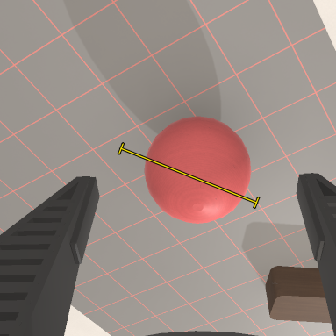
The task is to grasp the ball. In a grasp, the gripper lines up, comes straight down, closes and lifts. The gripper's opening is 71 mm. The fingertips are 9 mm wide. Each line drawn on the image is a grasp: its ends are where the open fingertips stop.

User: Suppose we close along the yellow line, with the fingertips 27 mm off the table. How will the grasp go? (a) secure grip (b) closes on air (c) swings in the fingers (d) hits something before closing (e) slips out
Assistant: a
